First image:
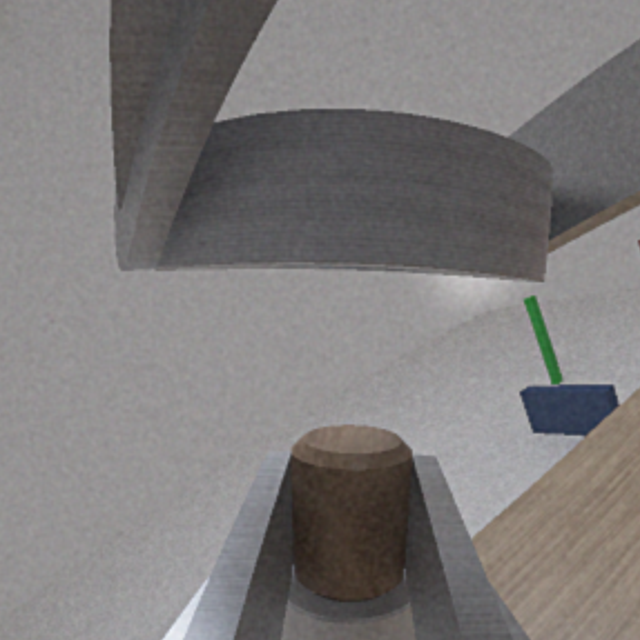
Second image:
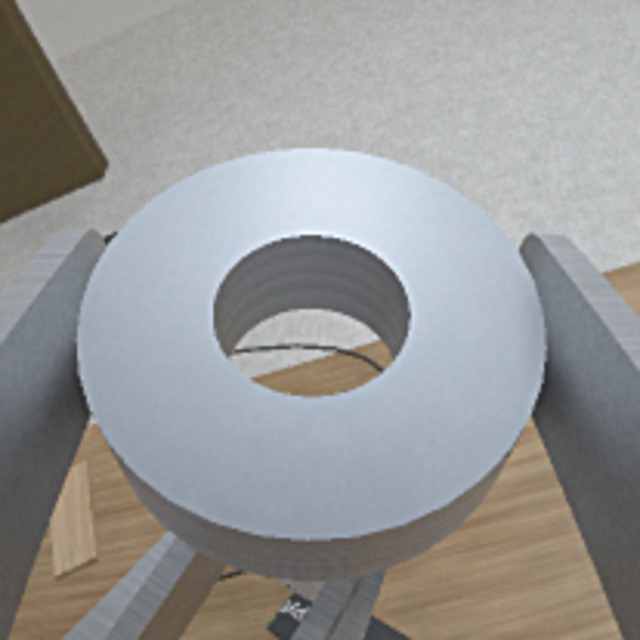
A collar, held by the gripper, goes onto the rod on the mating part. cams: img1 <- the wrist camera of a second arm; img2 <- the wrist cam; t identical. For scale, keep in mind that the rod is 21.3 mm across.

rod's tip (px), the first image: [352, 438]
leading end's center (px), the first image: [349, 268]
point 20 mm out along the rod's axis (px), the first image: [356, 322]
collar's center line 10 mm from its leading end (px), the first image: [352, 204]
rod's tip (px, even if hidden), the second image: [336, 442]
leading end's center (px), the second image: [311, 379]
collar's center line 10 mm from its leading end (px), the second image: [311, 339]
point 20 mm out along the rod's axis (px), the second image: [340, 385]
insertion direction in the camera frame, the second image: [-0.09, 0.58, 0.81]
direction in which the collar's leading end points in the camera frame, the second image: [-0.09, 0.58, 0.81]
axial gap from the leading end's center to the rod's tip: 2.9 cm
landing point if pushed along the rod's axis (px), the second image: [311, 464]
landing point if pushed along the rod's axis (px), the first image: [342, 448]
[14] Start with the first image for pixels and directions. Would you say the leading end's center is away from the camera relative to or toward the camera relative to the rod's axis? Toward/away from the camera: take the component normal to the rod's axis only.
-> toward
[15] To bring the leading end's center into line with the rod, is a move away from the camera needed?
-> yes
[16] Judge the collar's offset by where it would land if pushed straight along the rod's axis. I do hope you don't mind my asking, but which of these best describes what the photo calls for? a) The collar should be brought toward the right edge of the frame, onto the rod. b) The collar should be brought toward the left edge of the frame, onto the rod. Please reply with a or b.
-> a
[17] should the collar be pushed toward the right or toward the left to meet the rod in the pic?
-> toward the right
